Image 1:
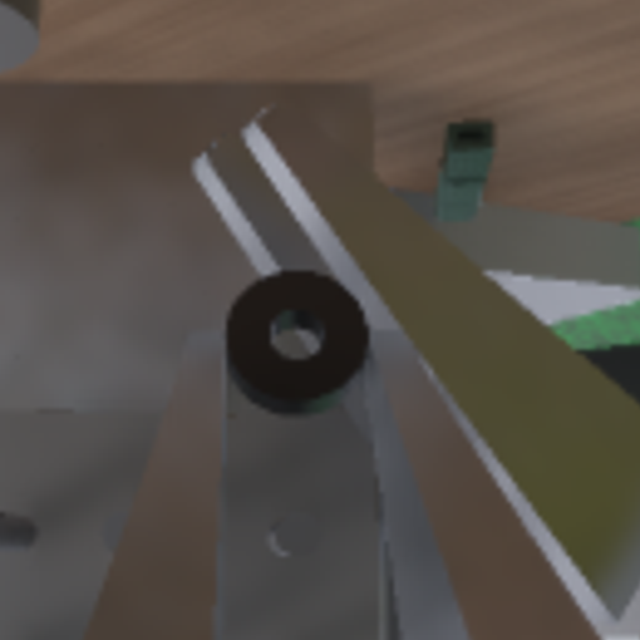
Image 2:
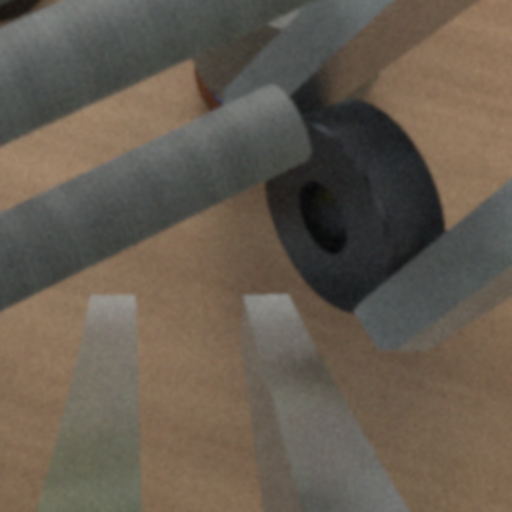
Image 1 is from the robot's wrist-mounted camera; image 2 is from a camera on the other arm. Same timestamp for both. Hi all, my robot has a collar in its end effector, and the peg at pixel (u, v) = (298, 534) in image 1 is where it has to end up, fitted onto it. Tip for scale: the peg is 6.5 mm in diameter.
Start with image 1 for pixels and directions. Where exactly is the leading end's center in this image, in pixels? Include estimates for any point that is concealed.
(295, 352)
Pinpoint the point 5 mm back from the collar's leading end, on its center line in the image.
(296, 338)
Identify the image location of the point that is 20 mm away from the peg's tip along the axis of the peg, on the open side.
(304, 532)
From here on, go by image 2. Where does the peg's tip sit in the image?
(287, 122)
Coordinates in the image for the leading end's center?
(322, 217)
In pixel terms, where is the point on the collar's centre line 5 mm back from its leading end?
(364, 200)
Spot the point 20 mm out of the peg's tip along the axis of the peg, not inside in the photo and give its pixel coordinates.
(498, 19)
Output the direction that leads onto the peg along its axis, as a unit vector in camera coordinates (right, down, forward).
[-0.88, 0.39, -0.26]
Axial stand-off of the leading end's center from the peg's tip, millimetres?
7 mm
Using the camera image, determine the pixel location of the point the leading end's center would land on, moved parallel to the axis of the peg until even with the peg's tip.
(258, 250)
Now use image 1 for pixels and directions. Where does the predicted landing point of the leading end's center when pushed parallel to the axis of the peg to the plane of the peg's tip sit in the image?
(293, 360)
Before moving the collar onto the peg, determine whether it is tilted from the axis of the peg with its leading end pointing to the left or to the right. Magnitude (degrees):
0°
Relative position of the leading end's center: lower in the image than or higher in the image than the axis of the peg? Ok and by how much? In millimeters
25 mm higher
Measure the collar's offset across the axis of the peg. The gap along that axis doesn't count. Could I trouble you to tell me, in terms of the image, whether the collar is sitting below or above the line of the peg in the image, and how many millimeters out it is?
Above, 25 mm
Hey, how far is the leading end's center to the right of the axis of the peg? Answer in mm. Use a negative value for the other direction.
0
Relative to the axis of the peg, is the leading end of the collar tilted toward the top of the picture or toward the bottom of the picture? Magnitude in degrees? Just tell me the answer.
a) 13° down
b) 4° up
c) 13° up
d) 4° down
a
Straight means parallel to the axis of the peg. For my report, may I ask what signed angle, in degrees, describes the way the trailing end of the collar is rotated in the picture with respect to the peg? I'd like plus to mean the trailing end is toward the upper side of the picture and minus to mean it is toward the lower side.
+13°
